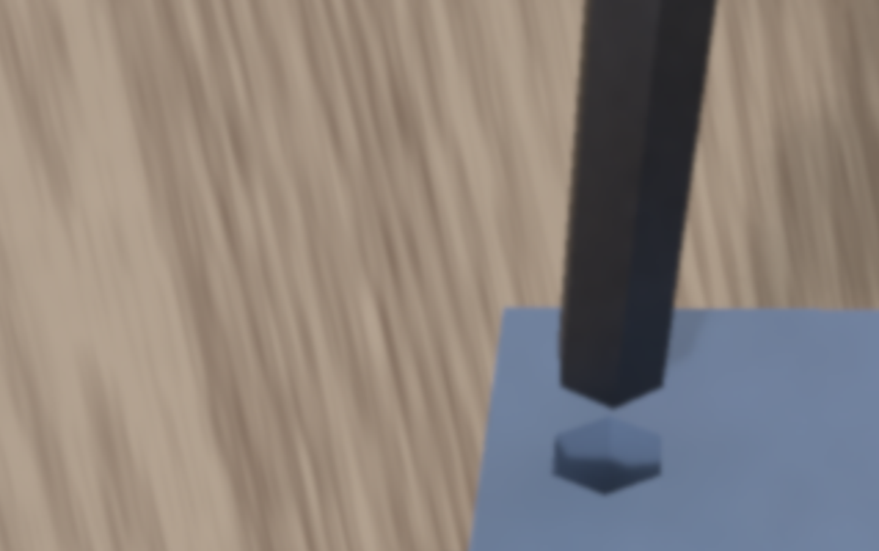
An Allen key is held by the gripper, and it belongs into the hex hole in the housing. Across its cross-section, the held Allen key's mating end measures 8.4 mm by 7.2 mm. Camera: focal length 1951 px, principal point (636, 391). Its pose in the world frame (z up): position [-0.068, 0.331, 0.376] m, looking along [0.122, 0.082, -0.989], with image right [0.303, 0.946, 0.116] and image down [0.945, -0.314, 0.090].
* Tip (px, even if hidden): (609, 369)
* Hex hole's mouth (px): (607, 454)
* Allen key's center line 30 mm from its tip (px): (645, 35)
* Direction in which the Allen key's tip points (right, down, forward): [-0.08, 0.65, 0.75]
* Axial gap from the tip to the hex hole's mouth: 0.0055 m
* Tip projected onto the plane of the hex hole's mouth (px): (611, 430)
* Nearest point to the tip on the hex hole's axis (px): (605, 393)
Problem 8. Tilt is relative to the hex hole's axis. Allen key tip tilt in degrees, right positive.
-5.1
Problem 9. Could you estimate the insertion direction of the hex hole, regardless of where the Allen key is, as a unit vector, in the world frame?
[0.82, -0.18, -0.53]
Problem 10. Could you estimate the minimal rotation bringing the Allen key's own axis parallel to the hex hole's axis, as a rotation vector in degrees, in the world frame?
[-1, -12, 3]
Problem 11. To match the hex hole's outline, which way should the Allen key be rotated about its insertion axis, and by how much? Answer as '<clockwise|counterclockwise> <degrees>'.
clockwise 6.0
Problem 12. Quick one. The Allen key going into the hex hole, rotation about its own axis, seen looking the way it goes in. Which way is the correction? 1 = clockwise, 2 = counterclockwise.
1
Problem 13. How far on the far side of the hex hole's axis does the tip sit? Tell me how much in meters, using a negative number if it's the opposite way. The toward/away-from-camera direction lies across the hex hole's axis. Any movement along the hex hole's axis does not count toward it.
0.0028
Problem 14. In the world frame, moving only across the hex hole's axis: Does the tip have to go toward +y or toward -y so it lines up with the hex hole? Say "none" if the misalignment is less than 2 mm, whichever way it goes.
none
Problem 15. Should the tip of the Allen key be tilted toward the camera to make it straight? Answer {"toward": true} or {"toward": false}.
{"toward": true}
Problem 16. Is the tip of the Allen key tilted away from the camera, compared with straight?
Yes
